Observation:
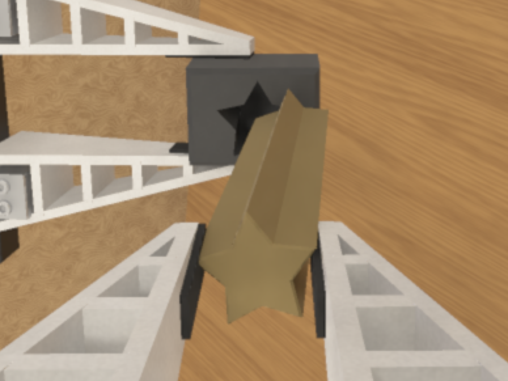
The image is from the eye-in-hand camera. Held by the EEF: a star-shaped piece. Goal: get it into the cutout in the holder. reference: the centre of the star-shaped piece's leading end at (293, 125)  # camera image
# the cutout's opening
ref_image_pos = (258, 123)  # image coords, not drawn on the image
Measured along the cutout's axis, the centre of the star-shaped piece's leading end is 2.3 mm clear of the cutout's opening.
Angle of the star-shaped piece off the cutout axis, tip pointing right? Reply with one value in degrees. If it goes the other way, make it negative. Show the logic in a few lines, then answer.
Tip at (293, 125)
50 mm back along its center line: (280, 179)
If it were straight, that would be at (294, 179)
The difference has a component of 14.2 px left
At about 3.94 px/mm, that's 14.2 / 3.94 = 3.6 mm
Its tail end leans asin(3.6 / 50) = 4° that way, so its tip points right
Answer: 4
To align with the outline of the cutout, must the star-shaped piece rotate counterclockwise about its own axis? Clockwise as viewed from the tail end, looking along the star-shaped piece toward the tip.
no
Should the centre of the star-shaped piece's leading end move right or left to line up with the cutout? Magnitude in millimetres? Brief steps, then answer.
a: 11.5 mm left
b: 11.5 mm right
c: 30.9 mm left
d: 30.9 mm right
Tip at (293, 125), cutout at (258, 123)
Gap along the axis ≈ 2.3 mm
Pushed straight in, it lands at (293, 123)
Its miss has a component of 35.6 px right
Scale that way ≈ 3.1 px/mm
Offset = 35.6 / 3.1 = 11.5 mm
Answer: a
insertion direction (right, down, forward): [0.01, -0.21, 0.98]
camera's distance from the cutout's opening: 23.8 cm
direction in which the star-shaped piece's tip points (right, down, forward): [0.08, -0.21, 0.97]
